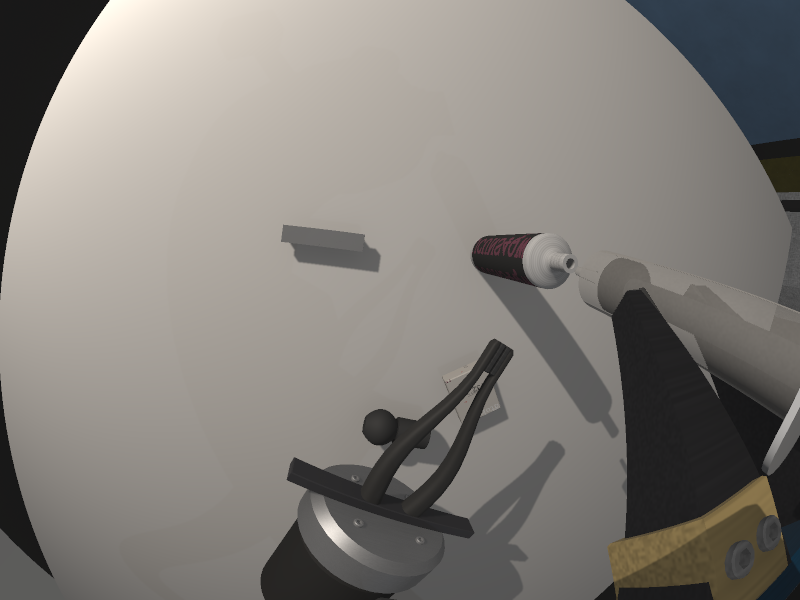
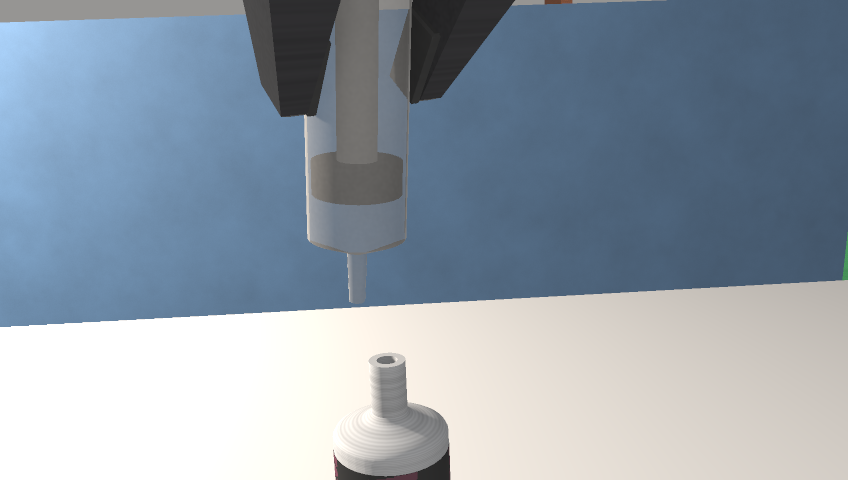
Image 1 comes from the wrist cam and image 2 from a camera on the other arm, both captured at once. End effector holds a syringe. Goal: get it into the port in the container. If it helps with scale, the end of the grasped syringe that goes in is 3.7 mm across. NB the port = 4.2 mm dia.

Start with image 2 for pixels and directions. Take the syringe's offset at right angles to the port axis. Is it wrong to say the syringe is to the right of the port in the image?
Yes

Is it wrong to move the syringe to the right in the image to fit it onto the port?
No

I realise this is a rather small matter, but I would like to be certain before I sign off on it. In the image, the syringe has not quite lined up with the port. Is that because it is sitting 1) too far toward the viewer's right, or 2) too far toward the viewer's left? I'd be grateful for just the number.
2

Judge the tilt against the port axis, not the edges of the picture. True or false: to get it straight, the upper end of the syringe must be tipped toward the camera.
False

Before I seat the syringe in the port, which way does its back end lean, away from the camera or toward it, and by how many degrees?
Toward the camera, by 5.6 degrees.

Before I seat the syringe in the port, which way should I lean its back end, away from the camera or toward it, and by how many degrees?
Away from the camera, by 5.6 degrees.

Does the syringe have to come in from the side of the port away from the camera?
No

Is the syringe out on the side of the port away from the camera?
No

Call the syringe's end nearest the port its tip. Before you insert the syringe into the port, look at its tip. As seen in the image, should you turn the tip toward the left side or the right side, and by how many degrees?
The right side, 3.3 degrees
